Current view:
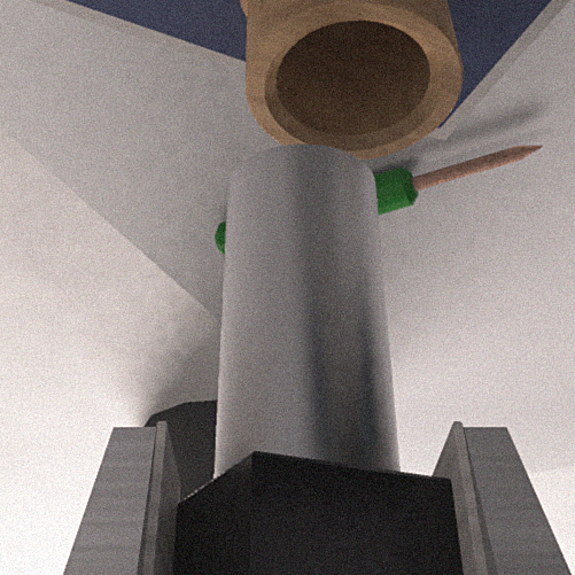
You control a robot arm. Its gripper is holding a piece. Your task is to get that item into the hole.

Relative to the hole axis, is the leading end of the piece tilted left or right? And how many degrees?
Right, 1.0°

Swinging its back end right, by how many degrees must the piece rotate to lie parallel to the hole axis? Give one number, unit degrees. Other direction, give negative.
1.0

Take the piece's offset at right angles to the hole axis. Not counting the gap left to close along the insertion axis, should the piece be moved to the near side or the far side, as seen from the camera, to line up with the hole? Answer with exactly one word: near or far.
near

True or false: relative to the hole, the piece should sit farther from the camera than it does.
False

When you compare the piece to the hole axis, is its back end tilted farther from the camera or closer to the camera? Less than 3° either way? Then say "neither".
Farther

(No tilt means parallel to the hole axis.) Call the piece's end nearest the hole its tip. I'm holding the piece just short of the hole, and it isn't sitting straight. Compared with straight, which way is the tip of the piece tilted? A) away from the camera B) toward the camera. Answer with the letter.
B

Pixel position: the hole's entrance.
[353, 90]

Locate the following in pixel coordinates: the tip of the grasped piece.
[301, 189]

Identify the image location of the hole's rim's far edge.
[355, 143]

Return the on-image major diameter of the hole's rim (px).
156 px

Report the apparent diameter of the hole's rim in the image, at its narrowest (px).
114 px

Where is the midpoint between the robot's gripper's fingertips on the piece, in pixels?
[306, 454]

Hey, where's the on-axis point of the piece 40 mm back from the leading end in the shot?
[307, 480]

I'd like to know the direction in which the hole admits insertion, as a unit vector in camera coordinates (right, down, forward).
[0.00, -0.74, 0.67]

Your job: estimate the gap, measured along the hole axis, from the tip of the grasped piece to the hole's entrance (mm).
12.8 mm

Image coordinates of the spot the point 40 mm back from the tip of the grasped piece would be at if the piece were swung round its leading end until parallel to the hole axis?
[311, 468]

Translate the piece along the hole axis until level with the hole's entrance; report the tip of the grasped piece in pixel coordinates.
[299, 125]
